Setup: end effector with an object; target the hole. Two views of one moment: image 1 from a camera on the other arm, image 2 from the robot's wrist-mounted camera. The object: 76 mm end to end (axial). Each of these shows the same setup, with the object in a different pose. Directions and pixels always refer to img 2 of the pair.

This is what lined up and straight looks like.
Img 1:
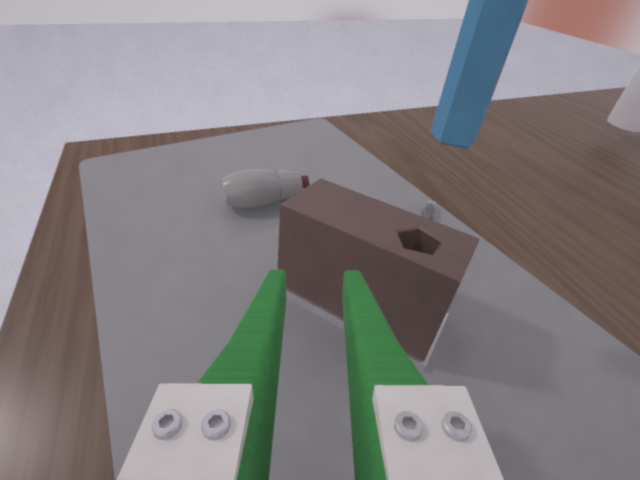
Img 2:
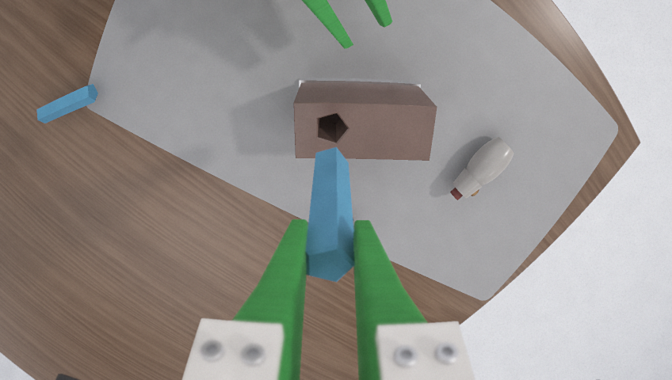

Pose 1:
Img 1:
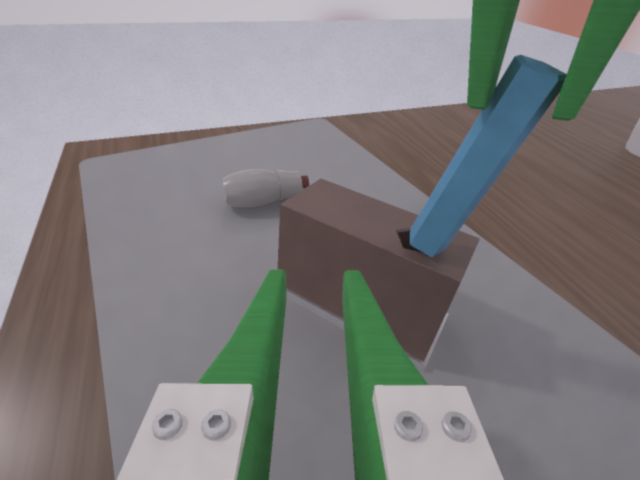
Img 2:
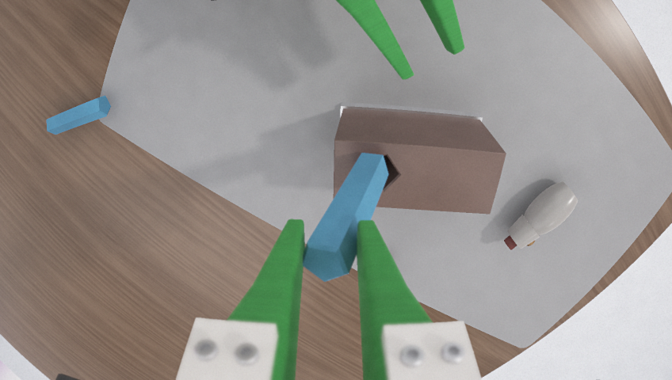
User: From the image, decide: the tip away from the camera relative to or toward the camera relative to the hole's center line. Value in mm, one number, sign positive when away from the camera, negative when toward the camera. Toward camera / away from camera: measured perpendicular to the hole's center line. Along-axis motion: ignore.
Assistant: -5
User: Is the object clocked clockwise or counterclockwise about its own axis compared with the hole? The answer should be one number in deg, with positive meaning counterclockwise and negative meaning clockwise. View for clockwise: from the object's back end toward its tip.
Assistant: -15.6
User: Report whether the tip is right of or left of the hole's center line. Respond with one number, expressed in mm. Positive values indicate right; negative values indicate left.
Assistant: -3
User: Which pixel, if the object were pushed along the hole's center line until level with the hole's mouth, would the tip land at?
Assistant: [372, 164]
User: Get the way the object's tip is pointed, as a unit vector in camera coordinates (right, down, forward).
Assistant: [0.30, -0.48, 0.83]
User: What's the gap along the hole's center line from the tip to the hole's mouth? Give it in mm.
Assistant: 2 mm
